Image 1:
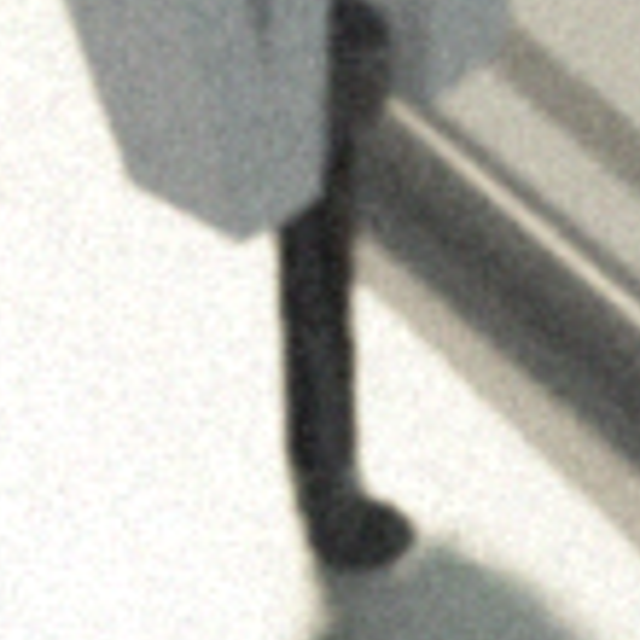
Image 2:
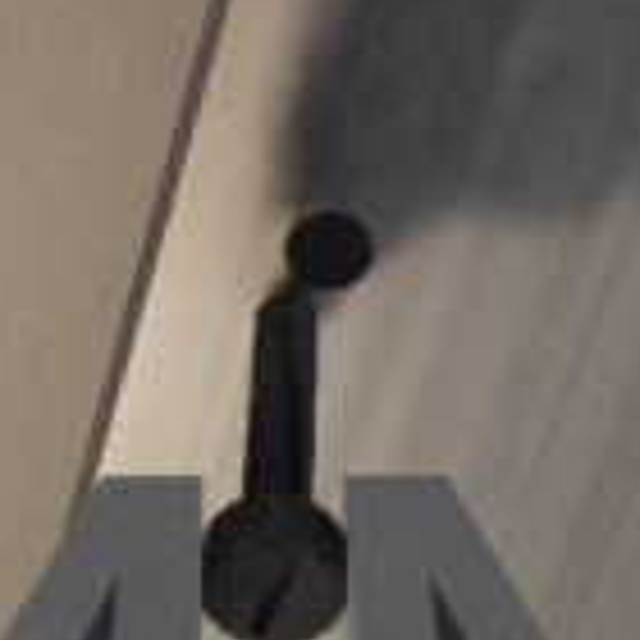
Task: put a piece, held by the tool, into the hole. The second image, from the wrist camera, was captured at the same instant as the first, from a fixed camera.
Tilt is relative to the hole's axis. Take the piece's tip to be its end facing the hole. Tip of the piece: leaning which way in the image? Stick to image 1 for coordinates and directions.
Right
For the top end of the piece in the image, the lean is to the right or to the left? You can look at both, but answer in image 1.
left
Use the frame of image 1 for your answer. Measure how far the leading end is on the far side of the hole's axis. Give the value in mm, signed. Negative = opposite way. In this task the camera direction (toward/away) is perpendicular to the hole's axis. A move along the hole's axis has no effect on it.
3.6
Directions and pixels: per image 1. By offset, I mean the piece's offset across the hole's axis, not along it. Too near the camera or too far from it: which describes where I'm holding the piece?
Too far from it.
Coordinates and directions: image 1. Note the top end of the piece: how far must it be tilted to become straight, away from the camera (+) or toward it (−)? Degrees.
-5°
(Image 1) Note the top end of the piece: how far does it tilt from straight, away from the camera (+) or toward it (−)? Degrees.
5°
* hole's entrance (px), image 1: (359, 531)
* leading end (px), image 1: (321, 453)
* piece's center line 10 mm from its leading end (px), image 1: (313, 224)
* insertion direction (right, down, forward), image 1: [-0.04, 0.75, 0.65]
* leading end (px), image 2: (286, 318)
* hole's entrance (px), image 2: (329, 251)
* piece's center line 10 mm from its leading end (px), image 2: (279, 458)
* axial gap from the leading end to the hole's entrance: 0.3 mm
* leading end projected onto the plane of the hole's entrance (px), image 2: (286, 315)
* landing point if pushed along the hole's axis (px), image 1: (321, 459)
